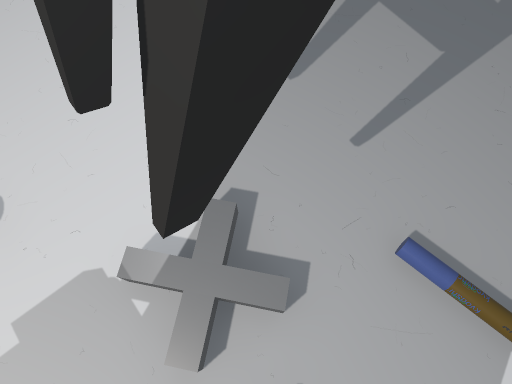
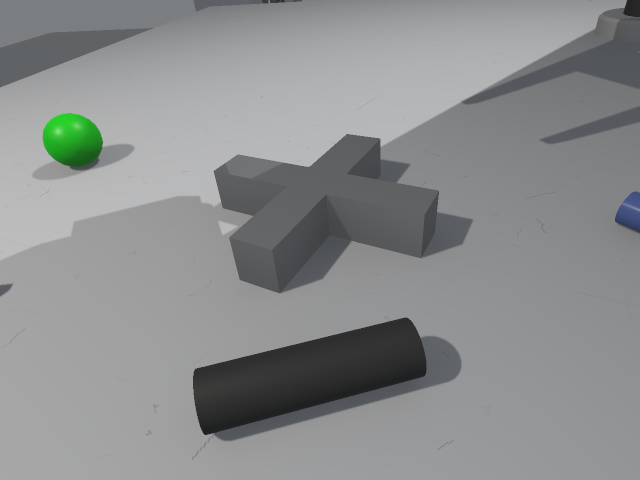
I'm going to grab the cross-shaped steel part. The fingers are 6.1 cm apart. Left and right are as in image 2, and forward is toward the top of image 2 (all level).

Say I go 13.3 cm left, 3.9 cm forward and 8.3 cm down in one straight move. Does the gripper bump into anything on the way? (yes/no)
no
